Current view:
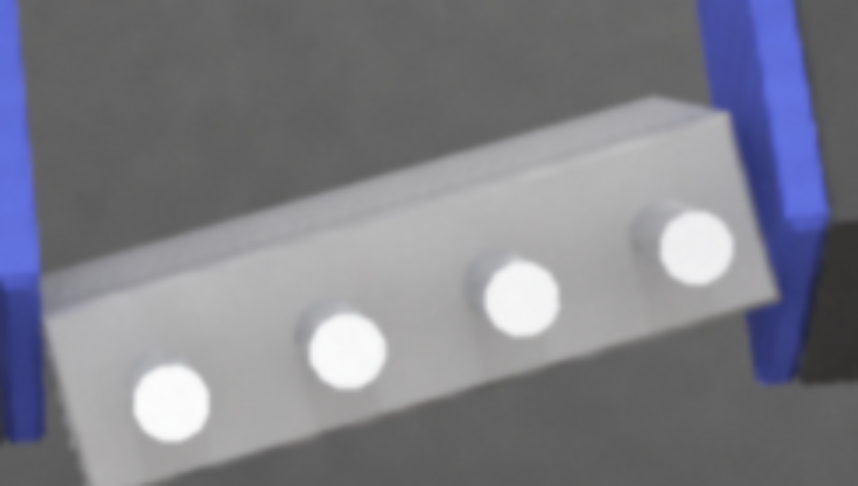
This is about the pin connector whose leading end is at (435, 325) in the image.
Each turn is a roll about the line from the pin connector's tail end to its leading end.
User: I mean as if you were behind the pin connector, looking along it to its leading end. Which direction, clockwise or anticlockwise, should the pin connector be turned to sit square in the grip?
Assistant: Anticlockwise

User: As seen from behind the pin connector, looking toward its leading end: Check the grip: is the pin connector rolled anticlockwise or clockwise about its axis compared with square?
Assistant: Clockwise
